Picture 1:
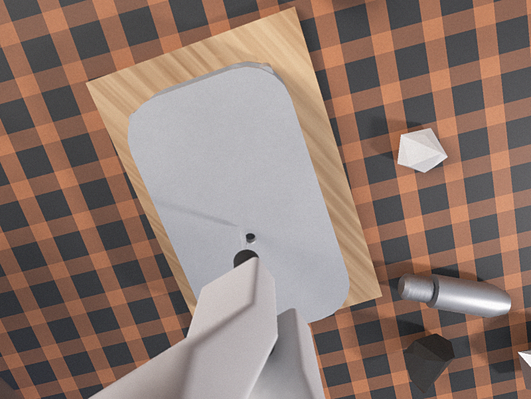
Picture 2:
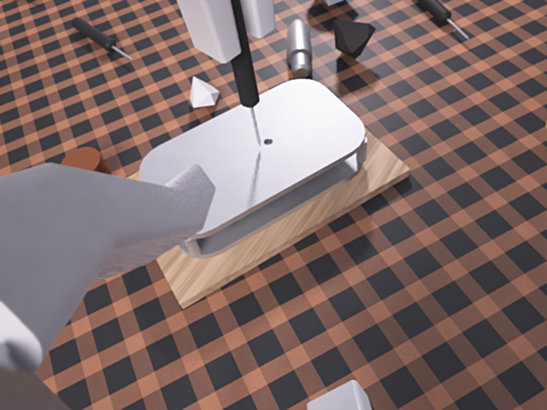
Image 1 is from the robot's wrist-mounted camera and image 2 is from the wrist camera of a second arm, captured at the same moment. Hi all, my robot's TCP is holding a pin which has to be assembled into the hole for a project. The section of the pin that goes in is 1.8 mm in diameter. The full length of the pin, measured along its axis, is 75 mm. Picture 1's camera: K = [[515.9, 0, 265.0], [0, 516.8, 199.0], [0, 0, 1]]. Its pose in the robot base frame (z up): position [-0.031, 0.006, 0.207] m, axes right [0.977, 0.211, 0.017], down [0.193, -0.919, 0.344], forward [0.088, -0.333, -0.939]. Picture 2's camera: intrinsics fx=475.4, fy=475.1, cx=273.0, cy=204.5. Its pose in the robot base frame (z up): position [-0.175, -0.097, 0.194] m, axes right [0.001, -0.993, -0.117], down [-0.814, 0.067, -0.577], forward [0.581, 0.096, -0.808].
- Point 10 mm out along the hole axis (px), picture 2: (265, 126)
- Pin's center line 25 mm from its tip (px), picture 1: (246, 258)
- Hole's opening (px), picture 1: (250, 238)
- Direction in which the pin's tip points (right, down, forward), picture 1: [-0.09, -0.34, 0.94]
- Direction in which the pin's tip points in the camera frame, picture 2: [0.14, 0.63, 0.76]
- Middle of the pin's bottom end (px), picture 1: (242, 228)
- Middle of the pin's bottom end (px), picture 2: (260, 146)
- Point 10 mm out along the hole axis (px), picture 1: (249, 249)
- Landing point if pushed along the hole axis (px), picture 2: (260, 148)
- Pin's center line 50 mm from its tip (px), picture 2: (240, 55)
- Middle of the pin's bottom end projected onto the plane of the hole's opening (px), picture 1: (242, 227)
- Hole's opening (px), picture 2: (268, 141)
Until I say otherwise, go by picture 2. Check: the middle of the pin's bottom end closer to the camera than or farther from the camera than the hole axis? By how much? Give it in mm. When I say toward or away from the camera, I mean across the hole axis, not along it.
Closer, 3.2 mm
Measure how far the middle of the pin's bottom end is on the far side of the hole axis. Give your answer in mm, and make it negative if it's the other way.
-3.2
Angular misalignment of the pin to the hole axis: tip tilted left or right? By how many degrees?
Right, 1°
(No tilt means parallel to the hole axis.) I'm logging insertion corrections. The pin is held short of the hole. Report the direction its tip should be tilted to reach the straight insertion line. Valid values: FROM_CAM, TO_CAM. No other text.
FROM_CAM
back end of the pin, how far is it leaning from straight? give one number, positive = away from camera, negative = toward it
+4°
